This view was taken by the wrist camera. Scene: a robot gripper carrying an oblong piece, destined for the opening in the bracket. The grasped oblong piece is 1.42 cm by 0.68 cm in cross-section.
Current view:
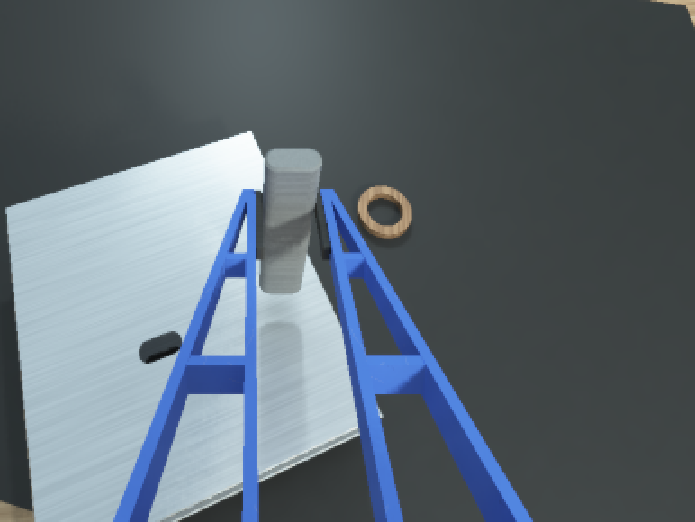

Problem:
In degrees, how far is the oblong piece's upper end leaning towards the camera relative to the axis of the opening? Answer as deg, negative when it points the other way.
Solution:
0
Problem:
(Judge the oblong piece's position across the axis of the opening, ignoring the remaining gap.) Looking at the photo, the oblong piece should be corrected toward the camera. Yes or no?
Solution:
Yes
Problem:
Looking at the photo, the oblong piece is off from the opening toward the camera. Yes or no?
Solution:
No
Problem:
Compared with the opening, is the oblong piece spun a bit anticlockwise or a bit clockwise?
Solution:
clockwise
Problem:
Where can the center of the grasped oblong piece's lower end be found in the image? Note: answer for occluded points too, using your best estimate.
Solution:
(280, 284)
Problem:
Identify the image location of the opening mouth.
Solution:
(160, 347)
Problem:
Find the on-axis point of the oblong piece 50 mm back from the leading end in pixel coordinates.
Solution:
(287, 211)
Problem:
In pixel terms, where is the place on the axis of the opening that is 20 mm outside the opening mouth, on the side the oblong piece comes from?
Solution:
(153, 326)
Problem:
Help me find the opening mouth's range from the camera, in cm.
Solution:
21.8 cm
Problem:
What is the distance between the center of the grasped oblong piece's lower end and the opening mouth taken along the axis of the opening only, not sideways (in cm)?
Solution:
1.05 cm
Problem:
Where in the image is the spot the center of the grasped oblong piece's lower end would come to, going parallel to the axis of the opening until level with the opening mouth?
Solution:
(279, 296)
